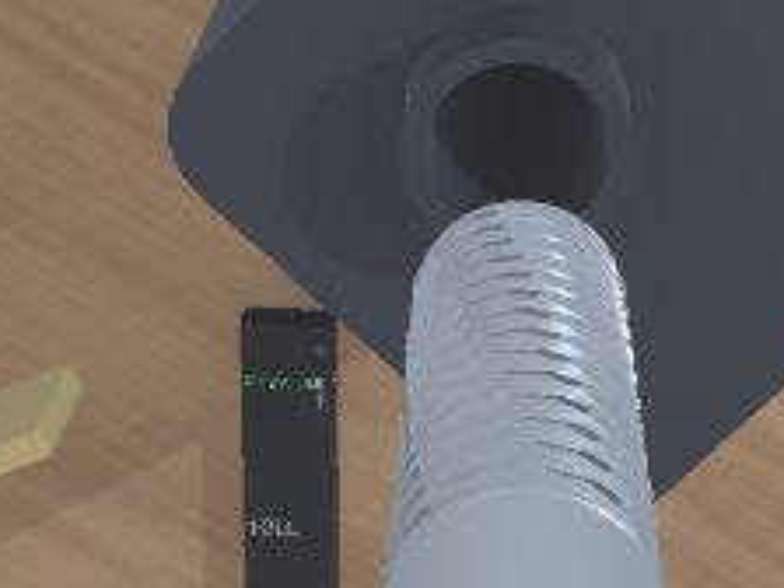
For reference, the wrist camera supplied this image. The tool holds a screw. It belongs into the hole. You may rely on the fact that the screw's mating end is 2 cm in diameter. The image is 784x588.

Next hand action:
It's lined up and straight, so push it straight in.
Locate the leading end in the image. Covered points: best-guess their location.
(519, 295)
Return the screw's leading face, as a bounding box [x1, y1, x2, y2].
[422, 204, 615, 383]
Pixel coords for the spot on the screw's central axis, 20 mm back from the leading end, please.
(520, 411)
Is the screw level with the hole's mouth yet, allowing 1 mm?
No
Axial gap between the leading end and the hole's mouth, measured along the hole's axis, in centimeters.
3.31 cm
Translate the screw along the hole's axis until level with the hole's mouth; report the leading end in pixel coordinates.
(517, 150)
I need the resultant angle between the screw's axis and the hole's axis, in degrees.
0 degrees
